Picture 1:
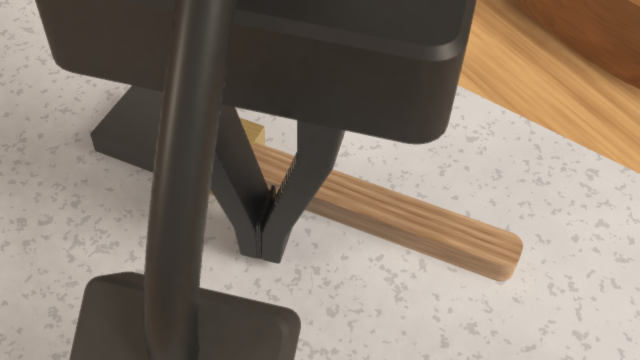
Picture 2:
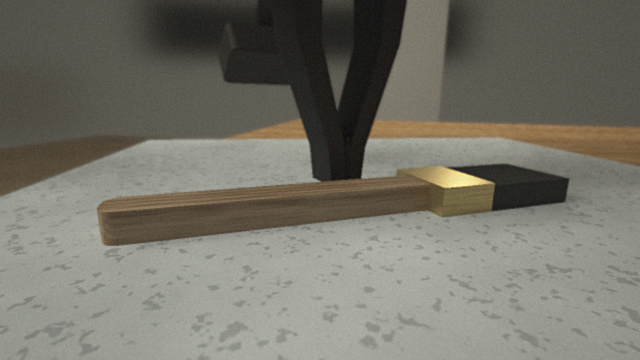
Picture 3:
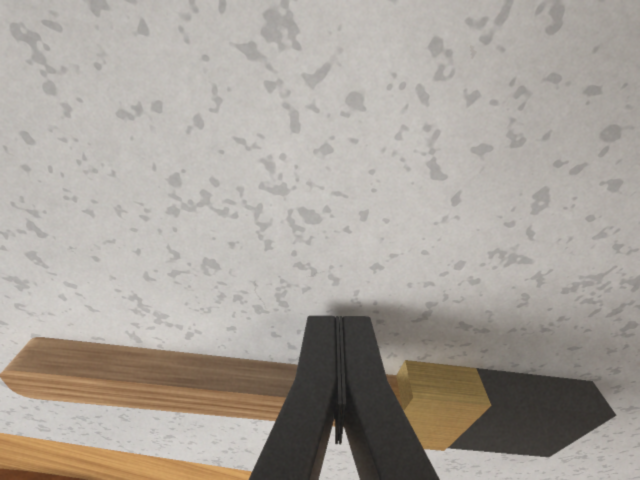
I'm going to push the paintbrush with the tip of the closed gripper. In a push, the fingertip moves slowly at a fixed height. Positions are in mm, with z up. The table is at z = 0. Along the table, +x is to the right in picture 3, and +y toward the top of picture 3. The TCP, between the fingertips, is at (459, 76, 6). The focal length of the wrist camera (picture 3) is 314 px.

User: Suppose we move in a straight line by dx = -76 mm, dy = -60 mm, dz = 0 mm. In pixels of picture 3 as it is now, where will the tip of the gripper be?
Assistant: (150, 424)

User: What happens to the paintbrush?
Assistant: It slides, and turns counterclockwise by about 25° (seen from above).
